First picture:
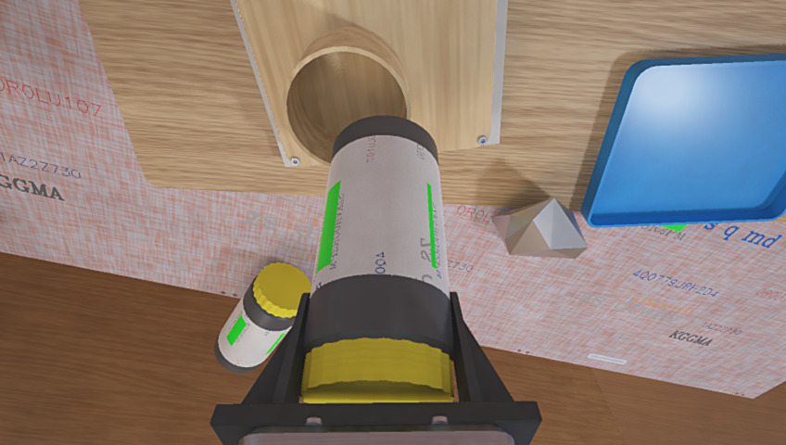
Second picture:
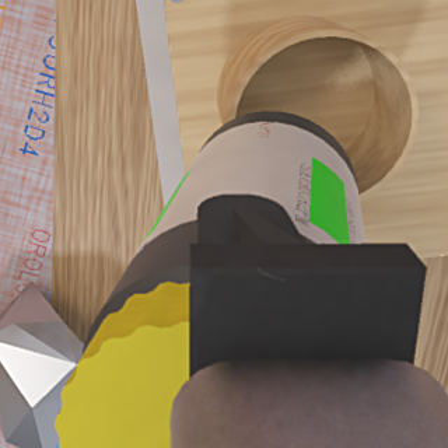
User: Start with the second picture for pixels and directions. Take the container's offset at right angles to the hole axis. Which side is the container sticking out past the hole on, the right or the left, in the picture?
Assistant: left
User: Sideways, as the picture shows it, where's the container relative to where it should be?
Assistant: Too far left
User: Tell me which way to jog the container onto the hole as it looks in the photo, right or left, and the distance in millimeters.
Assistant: Right, 17.8 millimeters
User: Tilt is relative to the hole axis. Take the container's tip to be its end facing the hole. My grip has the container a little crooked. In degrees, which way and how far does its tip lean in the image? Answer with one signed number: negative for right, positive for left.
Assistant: -15.2°
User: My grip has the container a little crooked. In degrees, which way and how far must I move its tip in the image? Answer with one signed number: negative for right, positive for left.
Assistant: 15.2°
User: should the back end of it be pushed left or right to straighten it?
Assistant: right
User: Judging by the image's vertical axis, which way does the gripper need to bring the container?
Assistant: Up
